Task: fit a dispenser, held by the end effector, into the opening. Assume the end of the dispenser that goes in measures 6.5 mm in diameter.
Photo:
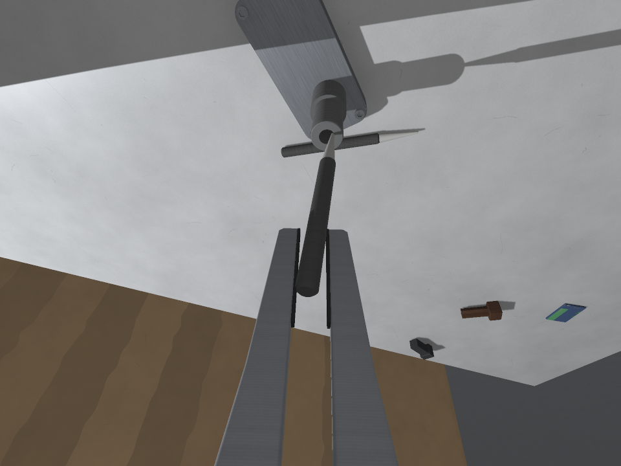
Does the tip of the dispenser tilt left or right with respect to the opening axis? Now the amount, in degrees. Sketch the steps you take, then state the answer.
Tip at (332, 134)
50 mm back along its center line: (322, 194)
If it were straight, that would be at (330, 195)
The difference has a component of 8.1 px left
At about 2.46 px/mm, that's 8.1 / 2.46 = 3.3 mm
Its rear end leans asin(3.3 / 50) = 4° that way, so its tip points right
Final answer: right, 4°

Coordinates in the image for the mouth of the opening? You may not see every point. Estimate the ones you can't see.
(326, 136)

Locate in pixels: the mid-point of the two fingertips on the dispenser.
(313, 232)

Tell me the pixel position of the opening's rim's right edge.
(335, 137)

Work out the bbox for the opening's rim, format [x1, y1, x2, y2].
[318, 129, 335, 144]

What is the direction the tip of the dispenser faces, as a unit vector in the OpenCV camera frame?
[0.13, -0.70, 0.70]

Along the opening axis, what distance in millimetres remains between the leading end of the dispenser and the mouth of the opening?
0.2 mm

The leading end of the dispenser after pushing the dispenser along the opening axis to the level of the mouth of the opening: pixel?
(332, 133)
